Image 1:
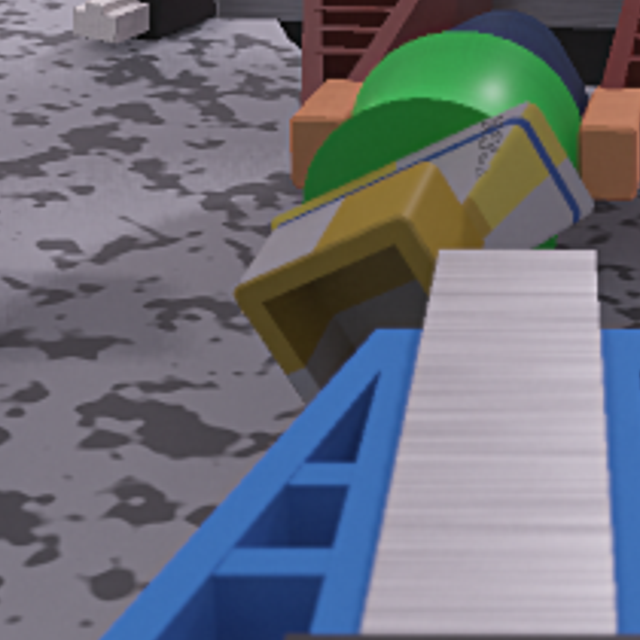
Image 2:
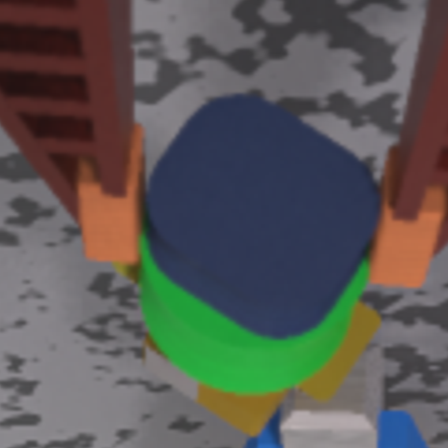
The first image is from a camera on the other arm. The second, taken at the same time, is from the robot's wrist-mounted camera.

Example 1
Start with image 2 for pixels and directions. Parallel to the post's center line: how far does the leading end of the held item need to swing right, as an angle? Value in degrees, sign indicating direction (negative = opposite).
7
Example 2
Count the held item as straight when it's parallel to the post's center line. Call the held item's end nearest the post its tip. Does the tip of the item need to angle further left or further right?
Further right
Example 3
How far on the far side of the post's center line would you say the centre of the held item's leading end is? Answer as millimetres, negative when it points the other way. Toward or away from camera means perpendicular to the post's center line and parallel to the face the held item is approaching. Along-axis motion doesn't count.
6
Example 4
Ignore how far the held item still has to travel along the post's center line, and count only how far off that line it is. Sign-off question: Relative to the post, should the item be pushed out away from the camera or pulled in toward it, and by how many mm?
In toward the camera, 6 mm
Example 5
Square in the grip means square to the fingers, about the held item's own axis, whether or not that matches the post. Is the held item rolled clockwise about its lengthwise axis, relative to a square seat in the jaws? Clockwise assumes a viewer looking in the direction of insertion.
Yes
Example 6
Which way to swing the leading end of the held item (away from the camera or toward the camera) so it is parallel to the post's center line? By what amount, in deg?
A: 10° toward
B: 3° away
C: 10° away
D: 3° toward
A
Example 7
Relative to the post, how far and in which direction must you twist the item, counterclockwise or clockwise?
Twist it 28° counterclockwise.
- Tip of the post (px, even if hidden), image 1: (518, 314)
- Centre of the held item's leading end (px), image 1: (369, 338)
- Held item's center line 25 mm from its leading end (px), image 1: (431, 211)
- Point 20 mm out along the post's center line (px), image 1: (523, 236)
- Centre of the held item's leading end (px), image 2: (235, 348)
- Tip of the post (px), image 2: (331, 380)
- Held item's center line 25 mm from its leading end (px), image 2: (246, 288)
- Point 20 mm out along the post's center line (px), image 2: (326, 314)
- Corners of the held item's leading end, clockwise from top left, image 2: (216, 256), (330, 329), (255, 440), (140, 366)
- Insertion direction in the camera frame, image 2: [0.13, 0.29, 0.95]
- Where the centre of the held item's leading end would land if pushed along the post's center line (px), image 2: (236, 355)
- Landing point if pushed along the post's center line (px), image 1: (366, 348)
